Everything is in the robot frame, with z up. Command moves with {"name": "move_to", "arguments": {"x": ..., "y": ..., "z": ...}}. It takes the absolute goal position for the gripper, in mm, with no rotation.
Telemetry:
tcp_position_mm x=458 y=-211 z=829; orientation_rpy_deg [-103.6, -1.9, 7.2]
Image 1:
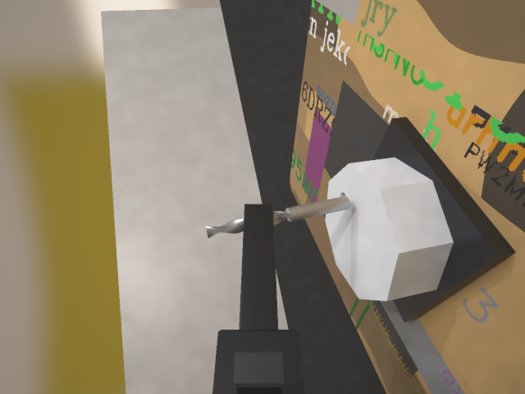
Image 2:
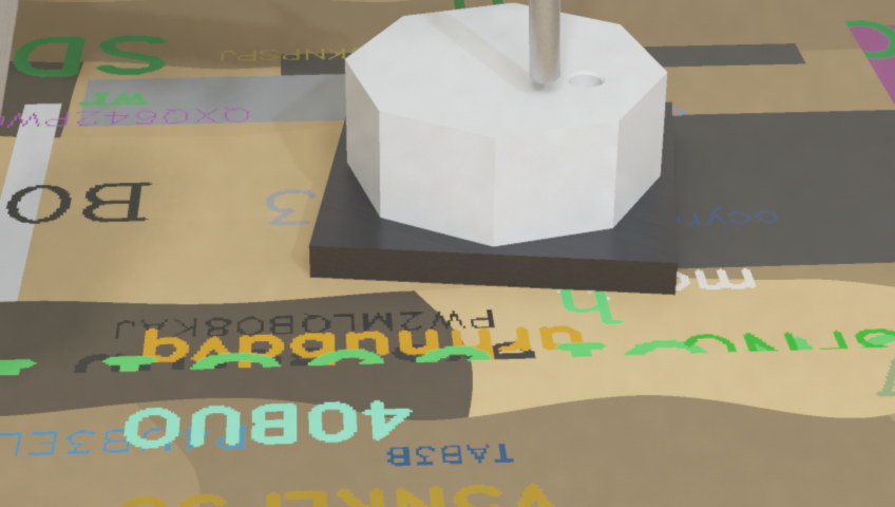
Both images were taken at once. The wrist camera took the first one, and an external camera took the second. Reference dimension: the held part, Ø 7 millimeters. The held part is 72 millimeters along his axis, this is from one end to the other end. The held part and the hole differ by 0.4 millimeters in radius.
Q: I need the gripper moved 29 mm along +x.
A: {"name": "move_to", "arguments": {"x": 487, "y": -211, "z": 829}}
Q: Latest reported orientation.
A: [-103.6, -1.9, 7.2]
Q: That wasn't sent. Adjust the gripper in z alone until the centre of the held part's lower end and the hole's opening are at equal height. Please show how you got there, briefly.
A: Now at x=458 y=-211 z=829
Move by x=0 y=0 z=-5
x: 458 + 0 = 458
y: -211 + 0 = -211
z: 829 - 5 = 824
Answer: {"name": "move_to", "arguments": {"x": 458, "y": -211, "z": 824}}
